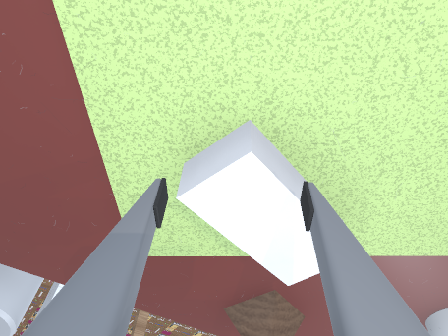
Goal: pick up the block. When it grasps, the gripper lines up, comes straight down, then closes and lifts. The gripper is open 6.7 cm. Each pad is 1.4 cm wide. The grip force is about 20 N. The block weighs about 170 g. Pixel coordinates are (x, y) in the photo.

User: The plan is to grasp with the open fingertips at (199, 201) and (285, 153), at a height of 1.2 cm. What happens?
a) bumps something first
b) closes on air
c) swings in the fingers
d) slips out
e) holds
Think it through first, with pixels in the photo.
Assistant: Way in: clear.
The fingers overlap it by 1.9 cm from their tips.
Width at the pads: 5.3 cm
Once gripped, the pads press on it head-on.
Weight: about 170 g
Center of mass: (271, 211), 3.3 cm horizontally from the middle of where it's gripped
The pads can hold that.
Answer: e
